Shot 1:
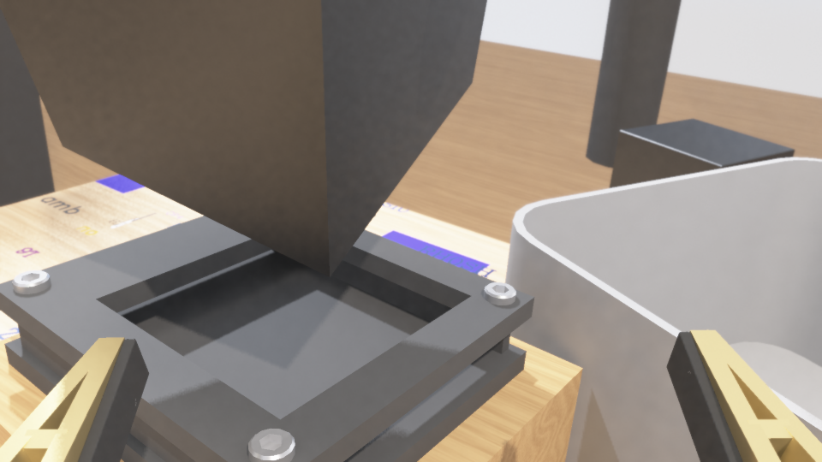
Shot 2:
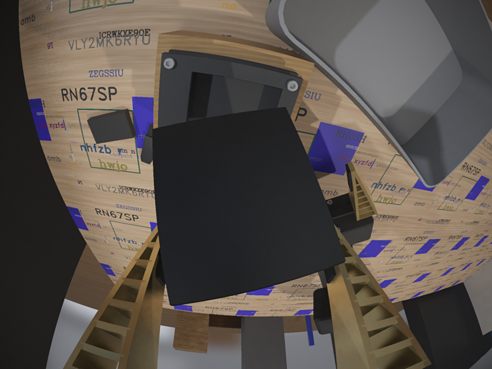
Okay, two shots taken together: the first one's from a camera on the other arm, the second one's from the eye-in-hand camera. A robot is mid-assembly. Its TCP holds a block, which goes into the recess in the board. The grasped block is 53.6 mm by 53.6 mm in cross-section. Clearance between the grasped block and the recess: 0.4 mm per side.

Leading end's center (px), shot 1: (281, 114)
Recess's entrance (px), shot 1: (289, 297)
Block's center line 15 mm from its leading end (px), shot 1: (275, 48)
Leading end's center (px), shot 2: (222, 152)
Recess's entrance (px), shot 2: (229, 119)
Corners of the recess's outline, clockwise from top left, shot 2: (191, 71), (282, 89), (260, 161), (184, 148)
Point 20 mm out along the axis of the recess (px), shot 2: (227, 134)
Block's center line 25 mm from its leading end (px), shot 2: (233, 199)
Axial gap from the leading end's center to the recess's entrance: 39 mm
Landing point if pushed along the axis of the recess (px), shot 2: (227, 119)
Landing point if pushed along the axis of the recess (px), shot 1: (285, 295)

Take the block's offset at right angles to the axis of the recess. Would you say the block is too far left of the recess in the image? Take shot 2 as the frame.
Yes

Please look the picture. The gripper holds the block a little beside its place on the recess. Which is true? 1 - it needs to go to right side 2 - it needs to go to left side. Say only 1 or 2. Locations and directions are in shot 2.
1

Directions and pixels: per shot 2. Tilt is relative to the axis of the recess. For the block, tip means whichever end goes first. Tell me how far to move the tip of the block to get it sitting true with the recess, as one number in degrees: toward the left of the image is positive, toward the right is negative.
-16.6°

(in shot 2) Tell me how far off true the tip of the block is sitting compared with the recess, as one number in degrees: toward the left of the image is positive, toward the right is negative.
16.6°

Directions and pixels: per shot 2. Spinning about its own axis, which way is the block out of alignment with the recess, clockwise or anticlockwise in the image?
It's out anticlockwise.

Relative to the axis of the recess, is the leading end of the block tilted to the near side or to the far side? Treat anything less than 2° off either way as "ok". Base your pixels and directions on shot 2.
Near side

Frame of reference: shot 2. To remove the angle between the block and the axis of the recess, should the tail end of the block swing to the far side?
No
